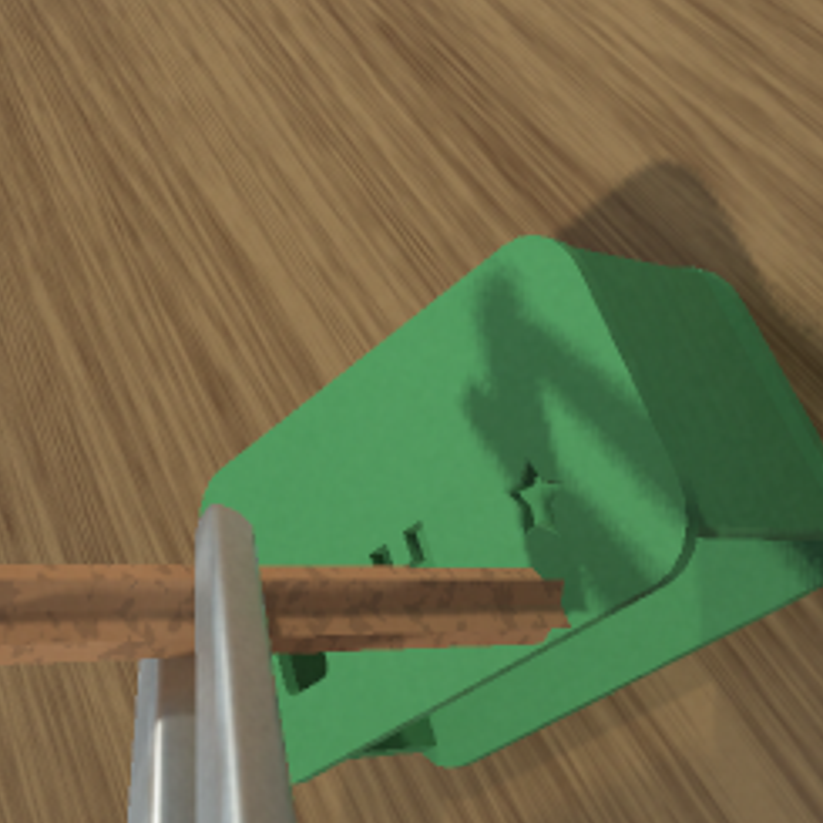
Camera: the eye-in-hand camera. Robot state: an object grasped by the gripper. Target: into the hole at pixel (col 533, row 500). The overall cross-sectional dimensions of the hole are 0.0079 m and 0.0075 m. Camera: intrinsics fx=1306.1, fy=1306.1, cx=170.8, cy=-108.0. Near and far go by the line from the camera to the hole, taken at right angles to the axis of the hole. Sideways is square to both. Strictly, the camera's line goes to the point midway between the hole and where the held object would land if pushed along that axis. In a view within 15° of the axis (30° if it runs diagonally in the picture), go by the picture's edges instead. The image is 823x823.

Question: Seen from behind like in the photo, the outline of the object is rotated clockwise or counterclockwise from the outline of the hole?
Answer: counterclockwise

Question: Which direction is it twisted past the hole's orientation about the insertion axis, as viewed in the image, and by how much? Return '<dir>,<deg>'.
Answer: counterclockwise,17.4

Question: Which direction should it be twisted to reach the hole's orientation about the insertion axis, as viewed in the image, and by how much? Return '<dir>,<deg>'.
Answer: clockwise,17.4

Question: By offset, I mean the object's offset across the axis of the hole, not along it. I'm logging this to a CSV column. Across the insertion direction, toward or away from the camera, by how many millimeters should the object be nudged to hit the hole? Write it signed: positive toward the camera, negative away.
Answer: -3

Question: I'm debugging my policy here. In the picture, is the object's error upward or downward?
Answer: Downward
